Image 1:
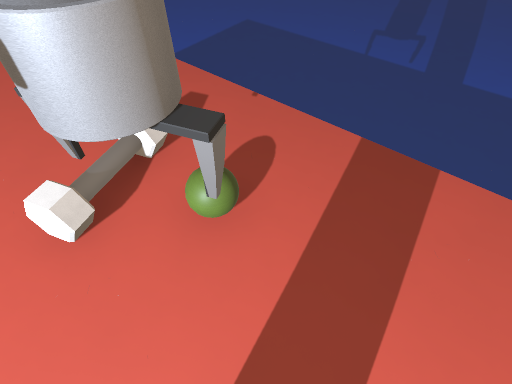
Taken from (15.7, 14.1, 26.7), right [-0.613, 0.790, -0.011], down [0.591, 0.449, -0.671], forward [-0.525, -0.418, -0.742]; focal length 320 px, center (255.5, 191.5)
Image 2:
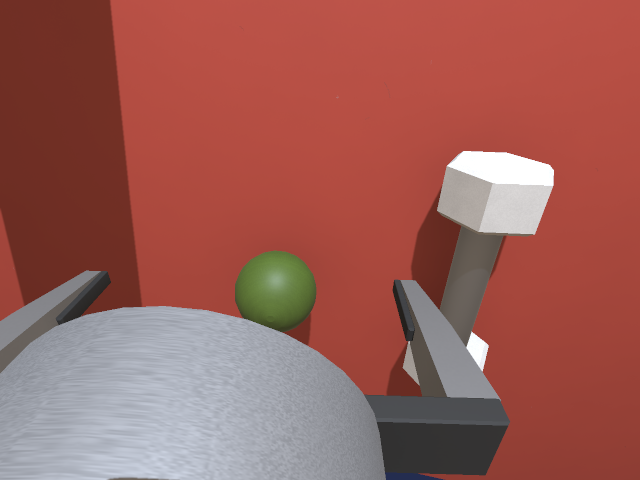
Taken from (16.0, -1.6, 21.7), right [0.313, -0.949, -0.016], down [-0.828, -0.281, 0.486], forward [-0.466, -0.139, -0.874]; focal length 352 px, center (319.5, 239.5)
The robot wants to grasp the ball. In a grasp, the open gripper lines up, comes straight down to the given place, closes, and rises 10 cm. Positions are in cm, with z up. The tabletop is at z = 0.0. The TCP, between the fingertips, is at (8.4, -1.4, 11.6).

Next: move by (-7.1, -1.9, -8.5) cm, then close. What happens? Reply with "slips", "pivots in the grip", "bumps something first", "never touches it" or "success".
success

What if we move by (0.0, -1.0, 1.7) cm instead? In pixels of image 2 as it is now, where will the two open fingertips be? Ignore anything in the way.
(115, 317) and (433, 326)

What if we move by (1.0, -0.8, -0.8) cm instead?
(146, 246) and (422, 254)

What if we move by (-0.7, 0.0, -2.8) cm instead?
(144, 252) and (375, 259)
